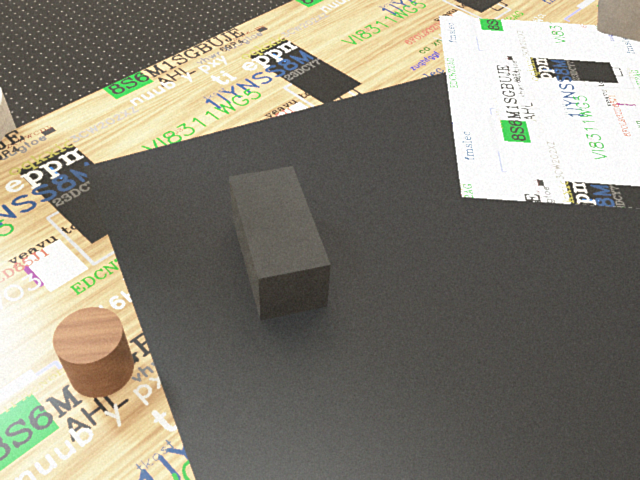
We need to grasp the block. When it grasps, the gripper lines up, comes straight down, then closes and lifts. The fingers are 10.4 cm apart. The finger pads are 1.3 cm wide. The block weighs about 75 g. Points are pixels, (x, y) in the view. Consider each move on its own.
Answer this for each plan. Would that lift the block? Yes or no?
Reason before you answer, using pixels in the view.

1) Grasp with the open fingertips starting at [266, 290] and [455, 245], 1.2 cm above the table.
Way in: a finger hits the block at [258, 254].
Answer: No

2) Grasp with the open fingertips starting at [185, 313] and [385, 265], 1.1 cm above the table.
Way in: clear.
The fingers overlap it by 2.2 cm from their tips.
Width at the pads: 3.4 cm
Once gripped, the pads press on it head-on.
Weight: about 75 g
Center of mass: [277, 240], 2.8 cm horizontally from the middle of where it's gripped
The pads can hold that.
Answer: Yes
